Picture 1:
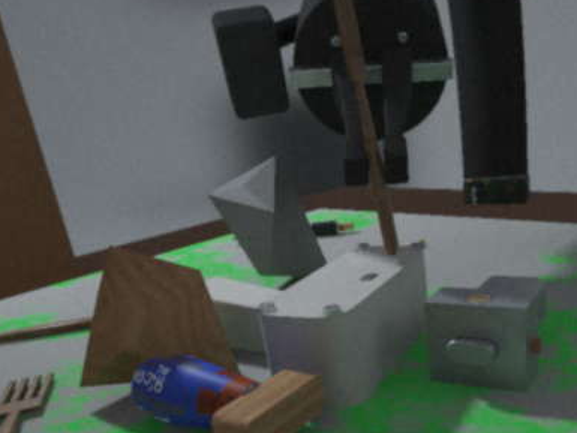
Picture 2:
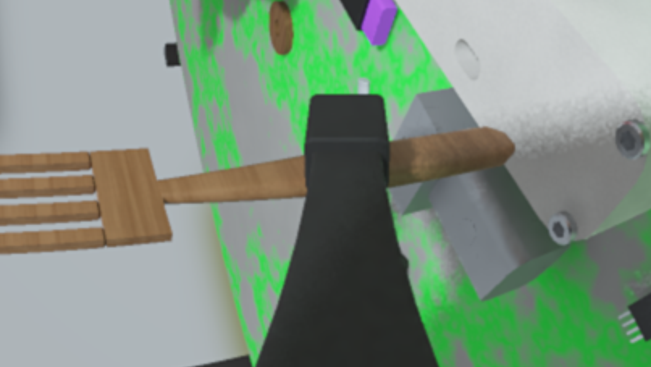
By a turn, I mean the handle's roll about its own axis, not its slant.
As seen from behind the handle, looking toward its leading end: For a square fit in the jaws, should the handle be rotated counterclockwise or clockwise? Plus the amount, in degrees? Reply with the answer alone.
counterclockwise, 16°
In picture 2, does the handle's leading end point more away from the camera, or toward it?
away
